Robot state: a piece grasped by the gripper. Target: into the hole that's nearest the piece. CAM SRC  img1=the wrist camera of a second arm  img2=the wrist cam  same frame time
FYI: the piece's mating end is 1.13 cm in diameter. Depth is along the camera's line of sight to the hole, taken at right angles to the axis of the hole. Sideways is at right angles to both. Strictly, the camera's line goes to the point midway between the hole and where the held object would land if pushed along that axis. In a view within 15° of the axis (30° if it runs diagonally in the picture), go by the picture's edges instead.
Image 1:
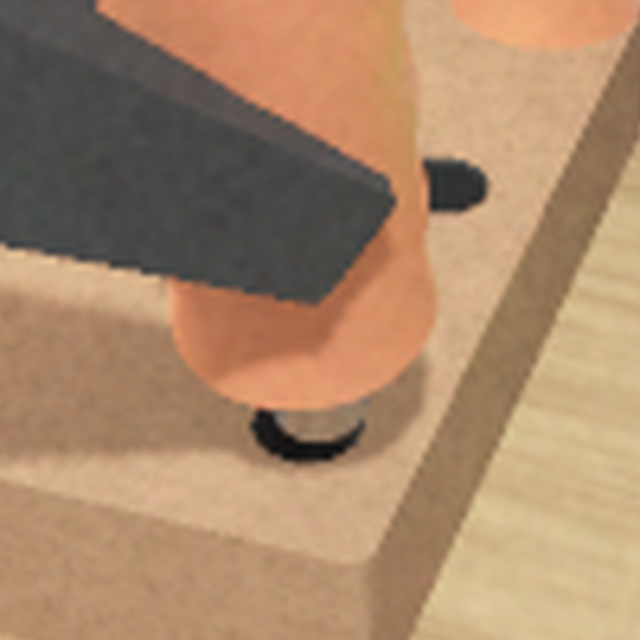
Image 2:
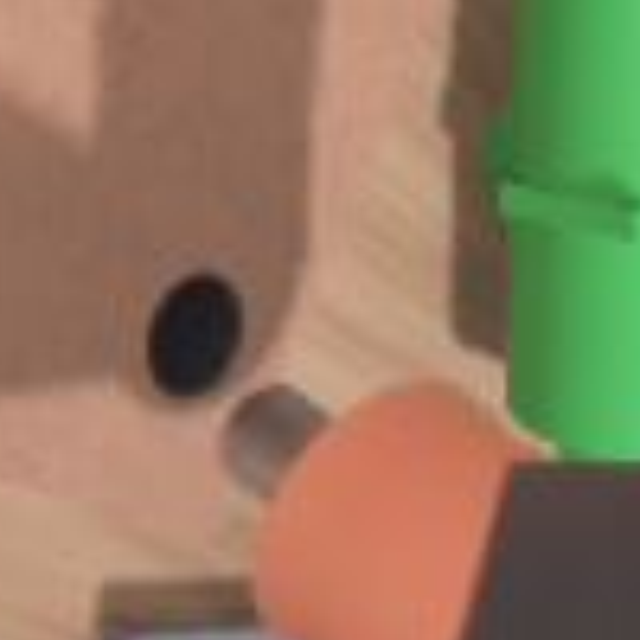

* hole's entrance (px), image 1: (307, 424)
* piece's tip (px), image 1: (319, 405)
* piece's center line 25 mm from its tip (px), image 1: (298, 267)
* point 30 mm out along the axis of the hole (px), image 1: (302, 229)
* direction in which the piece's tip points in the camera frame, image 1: [0.07, 0.62, 0.78]
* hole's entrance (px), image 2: (196, 336)
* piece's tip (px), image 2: (260, 430)
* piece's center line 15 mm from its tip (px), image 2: (351, 500)
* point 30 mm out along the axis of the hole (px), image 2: (407, 411)
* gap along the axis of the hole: 9.9 mm
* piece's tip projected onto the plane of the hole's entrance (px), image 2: (198, 405)
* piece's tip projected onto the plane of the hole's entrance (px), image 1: (321, 467)
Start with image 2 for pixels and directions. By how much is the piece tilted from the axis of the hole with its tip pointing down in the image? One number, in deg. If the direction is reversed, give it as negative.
-12.0
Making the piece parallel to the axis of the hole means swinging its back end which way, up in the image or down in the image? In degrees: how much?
12.0° up
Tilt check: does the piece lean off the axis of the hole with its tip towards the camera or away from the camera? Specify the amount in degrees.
0.9° away
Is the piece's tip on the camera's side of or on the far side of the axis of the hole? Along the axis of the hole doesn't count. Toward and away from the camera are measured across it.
far side
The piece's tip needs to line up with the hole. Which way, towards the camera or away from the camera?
towards
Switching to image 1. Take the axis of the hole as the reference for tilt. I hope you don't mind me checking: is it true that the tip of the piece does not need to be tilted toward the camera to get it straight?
No
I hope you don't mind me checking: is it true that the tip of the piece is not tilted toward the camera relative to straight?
Yes
